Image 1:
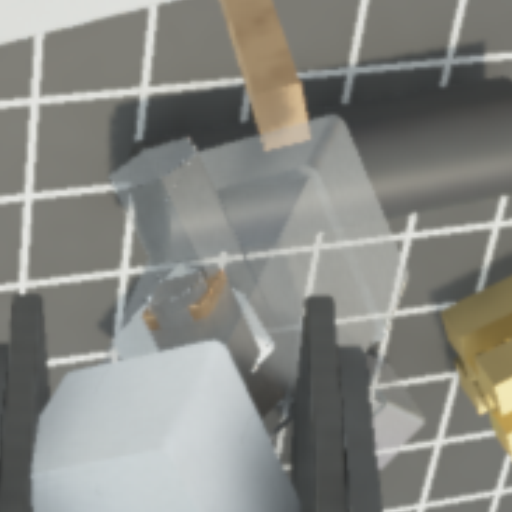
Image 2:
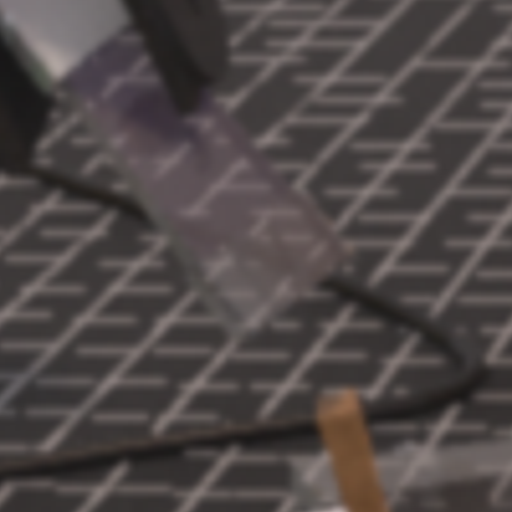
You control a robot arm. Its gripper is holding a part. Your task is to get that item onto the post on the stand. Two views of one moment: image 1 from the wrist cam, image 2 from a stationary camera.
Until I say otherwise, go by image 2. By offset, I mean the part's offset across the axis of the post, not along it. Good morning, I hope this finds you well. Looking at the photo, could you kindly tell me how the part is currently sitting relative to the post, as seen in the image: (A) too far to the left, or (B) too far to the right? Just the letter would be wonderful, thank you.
A
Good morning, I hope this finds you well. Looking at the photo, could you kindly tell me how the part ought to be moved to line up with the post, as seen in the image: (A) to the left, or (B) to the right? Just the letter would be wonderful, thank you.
B
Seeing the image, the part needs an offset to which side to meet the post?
The right
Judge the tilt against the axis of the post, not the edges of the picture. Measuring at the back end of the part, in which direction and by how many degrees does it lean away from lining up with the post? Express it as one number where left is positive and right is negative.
+22°
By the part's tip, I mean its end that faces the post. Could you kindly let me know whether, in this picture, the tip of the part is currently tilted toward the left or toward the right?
The tip is tilted toward the right.
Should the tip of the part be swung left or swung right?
It should be swung left.
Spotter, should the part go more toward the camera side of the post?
No
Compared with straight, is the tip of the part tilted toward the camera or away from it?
The tip is tilted 16° toward the camera.
